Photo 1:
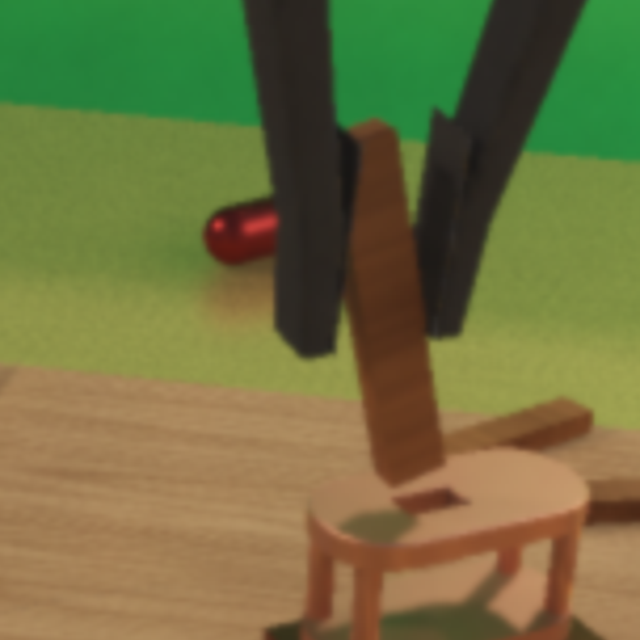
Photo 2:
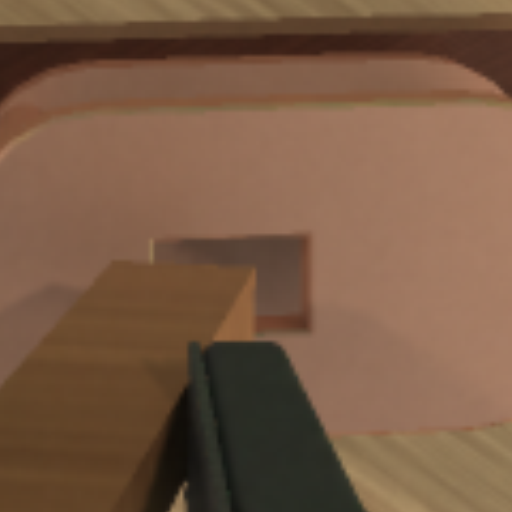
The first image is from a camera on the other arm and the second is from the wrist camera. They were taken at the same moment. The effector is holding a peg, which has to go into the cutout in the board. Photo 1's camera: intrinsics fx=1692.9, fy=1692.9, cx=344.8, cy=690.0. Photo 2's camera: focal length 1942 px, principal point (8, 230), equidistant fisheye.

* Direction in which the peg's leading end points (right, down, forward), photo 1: [0.16, 0.75, 0.64]
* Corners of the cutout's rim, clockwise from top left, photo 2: (152, 241), (309, 236), (309, 330), (153, 336)
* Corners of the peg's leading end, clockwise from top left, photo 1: (380, 477), (427, 456), (441, 468), (394, 488)
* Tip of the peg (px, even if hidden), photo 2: (184, 301)
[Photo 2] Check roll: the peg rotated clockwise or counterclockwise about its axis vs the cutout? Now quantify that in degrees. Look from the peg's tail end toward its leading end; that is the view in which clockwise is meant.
Clockwise, 1°
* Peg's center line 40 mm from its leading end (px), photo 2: (60, 482)
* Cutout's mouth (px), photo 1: (429, 500)
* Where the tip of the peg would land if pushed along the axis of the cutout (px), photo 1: (408, 503)
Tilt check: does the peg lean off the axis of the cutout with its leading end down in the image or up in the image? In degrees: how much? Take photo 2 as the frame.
Up, 1°
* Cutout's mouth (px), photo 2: (231, 286)
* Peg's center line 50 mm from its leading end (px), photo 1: (367, 203)
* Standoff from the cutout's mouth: 6 mm
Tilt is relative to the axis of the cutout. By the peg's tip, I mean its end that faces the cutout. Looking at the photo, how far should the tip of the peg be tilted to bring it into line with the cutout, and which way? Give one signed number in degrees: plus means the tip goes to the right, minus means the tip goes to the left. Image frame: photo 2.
-14°
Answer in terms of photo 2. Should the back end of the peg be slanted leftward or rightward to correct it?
It should be slanted rightward.
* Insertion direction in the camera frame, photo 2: [0.02, -0.21, 0.98]
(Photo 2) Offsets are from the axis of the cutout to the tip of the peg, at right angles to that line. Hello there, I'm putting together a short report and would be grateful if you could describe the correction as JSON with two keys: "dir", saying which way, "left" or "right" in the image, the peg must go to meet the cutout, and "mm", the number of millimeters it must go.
{"dir": "right", "mm": 4}
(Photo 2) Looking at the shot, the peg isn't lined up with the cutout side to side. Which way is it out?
Left
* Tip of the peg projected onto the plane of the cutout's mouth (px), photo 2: (179, 282)
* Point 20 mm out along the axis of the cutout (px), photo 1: (439, 394)
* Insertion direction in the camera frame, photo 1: [-0.06, 0.84, 0.54]
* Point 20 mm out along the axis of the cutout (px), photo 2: (259, 357)
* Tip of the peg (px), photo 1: (410, 472)
